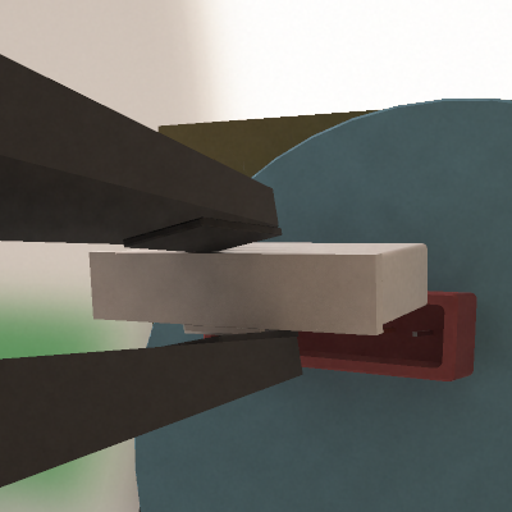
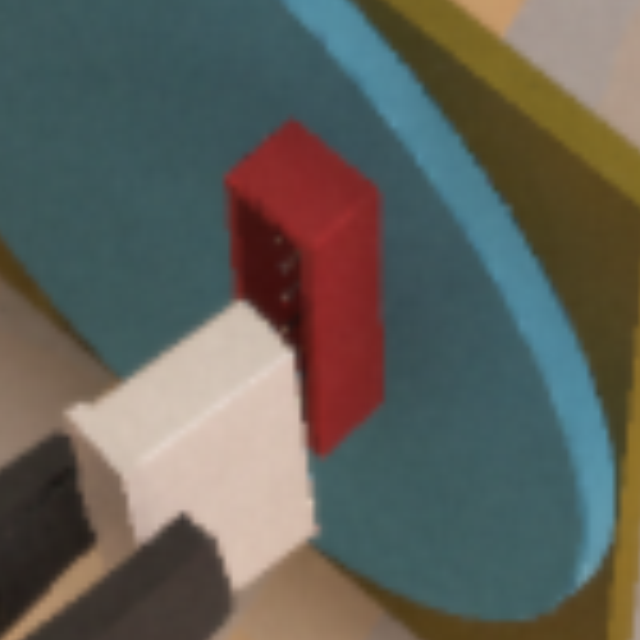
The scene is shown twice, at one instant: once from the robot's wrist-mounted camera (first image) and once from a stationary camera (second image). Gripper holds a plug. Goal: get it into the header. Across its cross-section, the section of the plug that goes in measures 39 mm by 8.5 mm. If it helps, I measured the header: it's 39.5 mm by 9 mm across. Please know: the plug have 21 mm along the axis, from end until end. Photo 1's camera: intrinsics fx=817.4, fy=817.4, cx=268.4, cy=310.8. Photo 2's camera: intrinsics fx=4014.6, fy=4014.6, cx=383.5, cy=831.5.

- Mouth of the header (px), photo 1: (318, 328)
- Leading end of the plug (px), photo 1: (297, 272)
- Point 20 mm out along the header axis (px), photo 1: (249, 333)
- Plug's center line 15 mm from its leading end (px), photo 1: (245, 284)
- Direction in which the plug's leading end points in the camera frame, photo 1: [0.47, -0.15, 0.87]
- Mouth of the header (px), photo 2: (274, 324)
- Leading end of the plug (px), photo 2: (281, 419)
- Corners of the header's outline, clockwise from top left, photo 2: (235, 193), (300, 248), (310, 444), (250, 393)
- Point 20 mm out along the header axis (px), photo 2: (135, 447)
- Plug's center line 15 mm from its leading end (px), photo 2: (164, 503)
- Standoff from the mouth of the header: 0.0074 m
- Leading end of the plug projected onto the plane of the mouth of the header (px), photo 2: (332, 373)
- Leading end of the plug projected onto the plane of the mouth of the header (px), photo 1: (320, 273)
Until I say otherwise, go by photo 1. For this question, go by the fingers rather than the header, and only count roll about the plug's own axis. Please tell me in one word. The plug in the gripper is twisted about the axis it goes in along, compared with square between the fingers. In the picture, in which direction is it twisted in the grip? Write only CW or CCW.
CW
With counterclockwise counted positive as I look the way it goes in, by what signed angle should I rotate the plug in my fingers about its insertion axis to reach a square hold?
12°
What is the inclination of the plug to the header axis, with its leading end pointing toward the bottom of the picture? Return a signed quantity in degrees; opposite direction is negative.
-7
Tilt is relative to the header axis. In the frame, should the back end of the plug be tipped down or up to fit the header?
up
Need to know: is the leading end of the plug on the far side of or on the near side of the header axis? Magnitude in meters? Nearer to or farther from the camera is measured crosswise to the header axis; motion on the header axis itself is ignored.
Near side, 0.0006 m
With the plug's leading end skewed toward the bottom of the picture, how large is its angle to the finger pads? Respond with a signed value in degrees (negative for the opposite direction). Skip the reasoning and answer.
-7
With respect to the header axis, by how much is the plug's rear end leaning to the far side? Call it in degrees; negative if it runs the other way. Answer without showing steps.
-2
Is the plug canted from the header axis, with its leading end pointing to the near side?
No
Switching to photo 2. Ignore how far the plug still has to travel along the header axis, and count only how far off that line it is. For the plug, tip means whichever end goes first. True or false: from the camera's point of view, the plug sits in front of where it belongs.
True
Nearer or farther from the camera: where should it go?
farther
